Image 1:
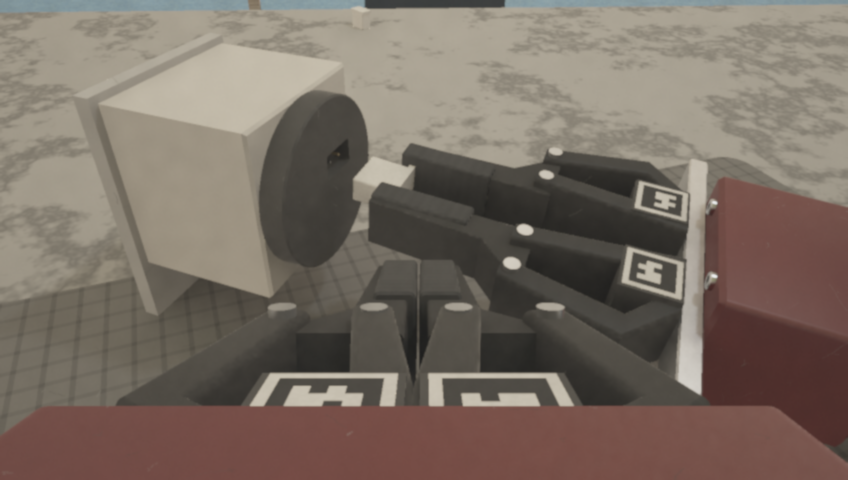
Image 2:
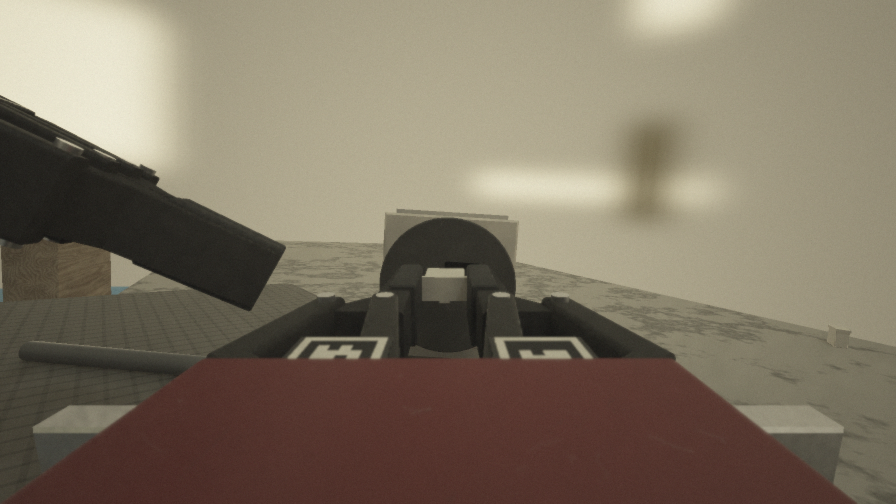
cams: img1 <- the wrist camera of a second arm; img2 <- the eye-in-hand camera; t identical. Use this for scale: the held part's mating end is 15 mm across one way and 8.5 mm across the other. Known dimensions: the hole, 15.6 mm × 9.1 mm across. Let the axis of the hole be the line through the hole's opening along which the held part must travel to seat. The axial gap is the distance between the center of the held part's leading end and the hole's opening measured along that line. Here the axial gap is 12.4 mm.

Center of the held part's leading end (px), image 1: [362, 177]
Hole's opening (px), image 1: [338, 158]
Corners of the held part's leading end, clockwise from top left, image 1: [373, 155], [372, 176], [352, 199], [352, 178]
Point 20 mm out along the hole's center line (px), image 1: [391, 170]
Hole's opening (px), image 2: [461, 272]
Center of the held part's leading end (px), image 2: [445, 278]
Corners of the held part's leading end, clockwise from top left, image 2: [427, 268], [464, 268], [464, 288], [427, 288]
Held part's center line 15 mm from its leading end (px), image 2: [444, 289]
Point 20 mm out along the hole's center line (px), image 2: [463, 280]
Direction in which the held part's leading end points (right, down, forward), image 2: [0.02, -0.20, 0.98]
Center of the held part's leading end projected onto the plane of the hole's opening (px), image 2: [446, 273]
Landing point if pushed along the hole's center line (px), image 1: [329, 170]
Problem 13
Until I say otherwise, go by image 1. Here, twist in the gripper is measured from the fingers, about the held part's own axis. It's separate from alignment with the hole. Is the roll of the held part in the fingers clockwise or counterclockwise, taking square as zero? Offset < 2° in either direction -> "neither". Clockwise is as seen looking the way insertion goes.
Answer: neither
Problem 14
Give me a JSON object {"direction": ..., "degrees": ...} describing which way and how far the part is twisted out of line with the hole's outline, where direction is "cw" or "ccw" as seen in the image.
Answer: {"direction": "ccw", "degrees": 3.5}
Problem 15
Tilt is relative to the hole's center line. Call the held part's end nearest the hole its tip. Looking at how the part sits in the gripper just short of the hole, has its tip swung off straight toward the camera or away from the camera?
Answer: Its tip has swung 3.2° toward the camera.
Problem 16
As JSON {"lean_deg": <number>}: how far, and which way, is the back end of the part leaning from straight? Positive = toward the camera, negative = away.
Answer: {"lean_deg": -3.2}
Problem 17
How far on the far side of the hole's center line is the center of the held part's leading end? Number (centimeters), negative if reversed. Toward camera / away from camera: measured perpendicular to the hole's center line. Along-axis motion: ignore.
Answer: -0.52
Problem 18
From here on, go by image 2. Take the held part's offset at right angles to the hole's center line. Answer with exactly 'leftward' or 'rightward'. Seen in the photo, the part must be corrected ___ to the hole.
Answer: rightward
